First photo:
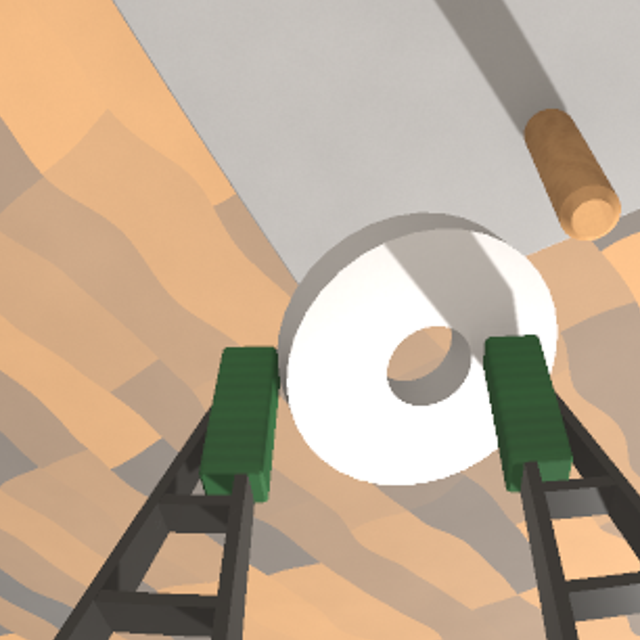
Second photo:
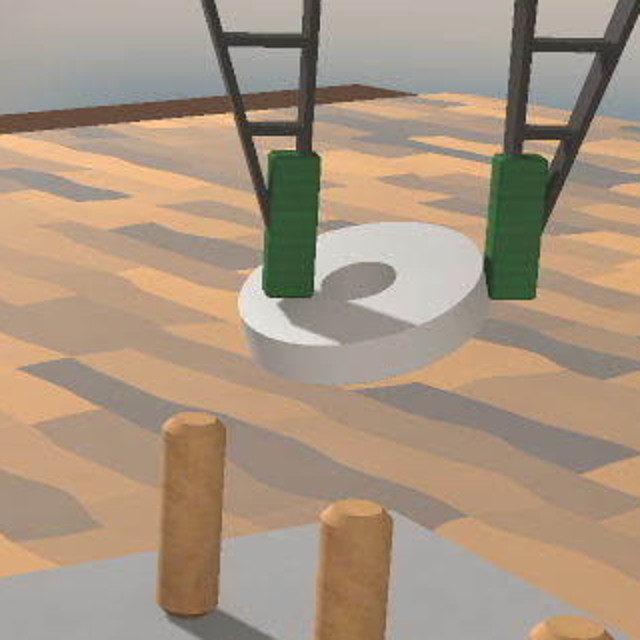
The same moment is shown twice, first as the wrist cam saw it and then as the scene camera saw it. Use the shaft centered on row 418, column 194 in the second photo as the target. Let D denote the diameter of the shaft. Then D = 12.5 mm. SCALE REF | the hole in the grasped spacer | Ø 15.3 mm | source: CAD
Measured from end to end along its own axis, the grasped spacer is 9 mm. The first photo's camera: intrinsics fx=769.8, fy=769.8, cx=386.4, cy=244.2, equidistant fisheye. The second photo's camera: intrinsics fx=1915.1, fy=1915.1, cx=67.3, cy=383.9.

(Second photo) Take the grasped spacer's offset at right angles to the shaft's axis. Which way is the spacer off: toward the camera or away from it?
Away from the camera, 20 mm.
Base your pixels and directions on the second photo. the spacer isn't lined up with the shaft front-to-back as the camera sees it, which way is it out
back, away from the camera
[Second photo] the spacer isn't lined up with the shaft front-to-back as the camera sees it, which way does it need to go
forward, toward the camera
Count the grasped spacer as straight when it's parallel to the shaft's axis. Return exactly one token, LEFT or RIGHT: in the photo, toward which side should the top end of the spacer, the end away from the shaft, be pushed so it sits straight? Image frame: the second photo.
RIGHT
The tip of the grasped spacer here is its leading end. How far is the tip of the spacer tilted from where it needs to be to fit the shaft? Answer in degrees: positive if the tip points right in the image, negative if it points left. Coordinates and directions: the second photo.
+13.9°
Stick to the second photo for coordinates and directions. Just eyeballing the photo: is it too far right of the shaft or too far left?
It's too far right.
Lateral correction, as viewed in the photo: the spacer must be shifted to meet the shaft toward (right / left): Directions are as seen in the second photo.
Left
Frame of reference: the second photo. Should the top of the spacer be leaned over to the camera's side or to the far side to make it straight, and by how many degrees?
To the far side, 15.1 degrees.
